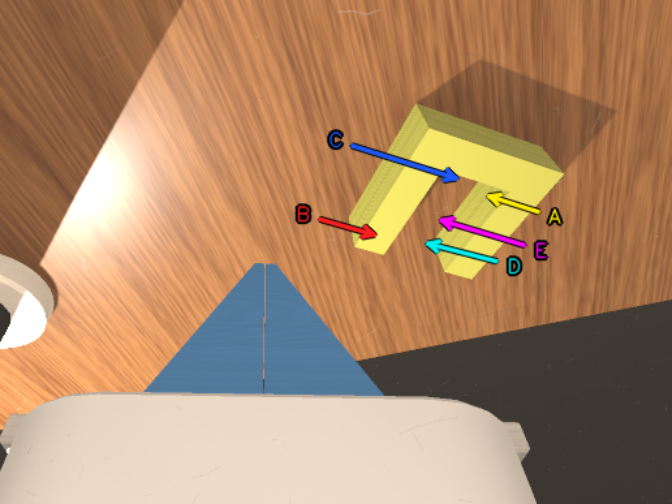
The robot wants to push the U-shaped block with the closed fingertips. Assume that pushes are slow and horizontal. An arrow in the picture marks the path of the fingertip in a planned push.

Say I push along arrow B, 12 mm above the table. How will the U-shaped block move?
It slides, and turns counterclockwise by about 15° (seen from above).
